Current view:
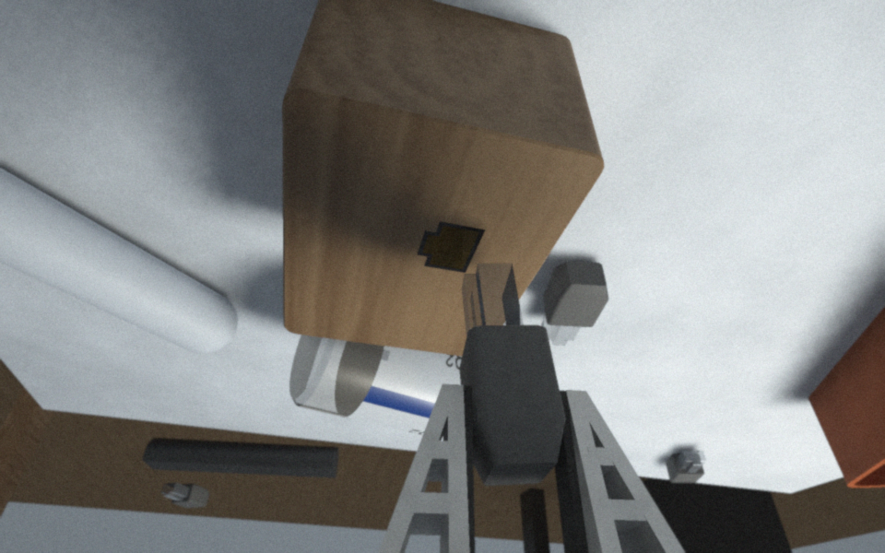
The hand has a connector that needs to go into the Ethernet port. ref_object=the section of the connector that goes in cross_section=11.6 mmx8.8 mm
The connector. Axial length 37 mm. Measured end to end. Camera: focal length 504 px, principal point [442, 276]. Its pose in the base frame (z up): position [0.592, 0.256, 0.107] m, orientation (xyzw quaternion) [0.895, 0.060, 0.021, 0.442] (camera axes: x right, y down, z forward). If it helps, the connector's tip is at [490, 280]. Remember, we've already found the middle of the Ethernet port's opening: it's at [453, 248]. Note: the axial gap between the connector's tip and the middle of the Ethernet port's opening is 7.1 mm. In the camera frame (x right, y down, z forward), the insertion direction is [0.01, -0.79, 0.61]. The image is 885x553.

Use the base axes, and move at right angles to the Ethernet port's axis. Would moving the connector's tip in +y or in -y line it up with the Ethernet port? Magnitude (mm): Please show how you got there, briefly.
Move right ≈ -7.2 mm, along [0.98, 0.19, 0.00]
Move away from the camera ≈ -1.8 mm, along [0.19, -0.98, 0.00]
y: -7.2 × 0.19 + -1.8 × -0.98 = 0.4 mm
=> +y, 0.4 mm
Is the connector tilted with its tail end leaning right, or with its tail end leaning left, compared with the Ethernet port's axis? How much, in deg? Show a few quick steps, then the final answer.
Tip at [490, 280]
30 mm back along its center line: [512, 429]
If it were straight, that would be at [498, 428]
The difference has a component of 14.0 px right
At about 6.18 px/mm, that's 14.0 / 6.18 = 2.3 mm
Its tail end leans asin(2.3 / 30) = 4° that way, so its tip points left
=> Right, 4°
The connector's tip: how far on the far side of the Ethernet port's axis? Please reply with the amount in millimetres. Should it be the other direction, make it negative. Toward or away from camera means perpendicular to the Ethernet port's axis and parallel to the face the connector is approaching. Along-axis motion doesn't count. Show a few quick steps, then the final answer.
Tip at [490, 280], Ethernet port at [453, 248]
Gap along the axis ≈ 7.1 mm
Pushed straight in, it lands at [488, 253]
Its miss has a component of 5.6 px away from the camera
Scale that way ≈ 3.15 px/mm
Offset = 5.6 / 3.15 = 1.8 mm
=> +1.8
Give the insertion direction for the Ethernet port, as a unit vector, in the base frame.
[0.00, 0.00, -1.00]
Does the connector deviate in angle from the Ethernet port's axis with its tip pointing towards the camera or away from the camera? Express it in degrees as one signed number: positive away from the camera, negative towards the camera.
-2
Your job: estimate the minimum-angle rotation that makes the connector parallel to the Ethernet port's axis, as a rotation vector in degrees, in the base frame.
[-1, -5, 0]
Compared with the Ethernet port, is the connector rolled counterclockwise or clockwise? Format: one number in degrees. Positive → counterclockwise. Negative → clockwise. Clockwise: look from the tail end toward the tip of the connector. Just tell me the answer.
+9
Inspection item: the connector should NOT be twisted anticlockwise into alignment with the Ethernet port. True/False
True
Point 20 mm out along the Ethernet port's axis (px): [453, 332]
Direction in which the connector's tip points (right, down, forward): [-0.06, -0.81, 0.59]
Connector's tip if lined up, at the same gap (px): [453, 275]
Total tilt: 5°
